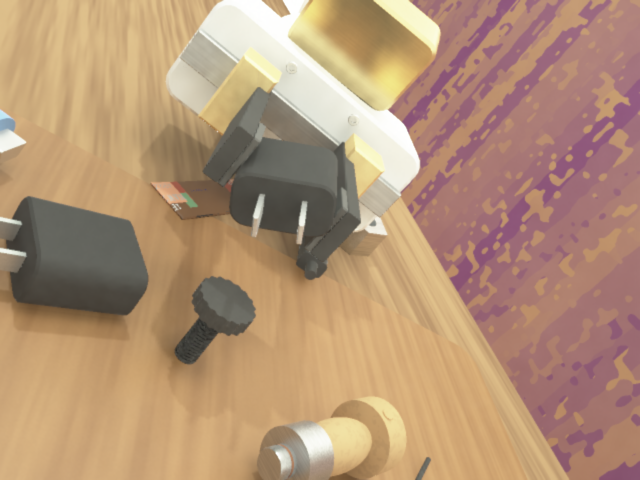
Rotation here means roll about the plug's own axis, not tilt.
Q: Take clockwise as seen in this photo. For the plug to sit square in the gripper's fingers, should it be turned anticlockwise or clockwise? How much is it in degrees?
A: 30.1 deg clockwise

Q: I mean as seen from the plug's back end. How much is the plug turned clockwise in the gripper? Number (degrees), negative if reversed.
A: 30.1
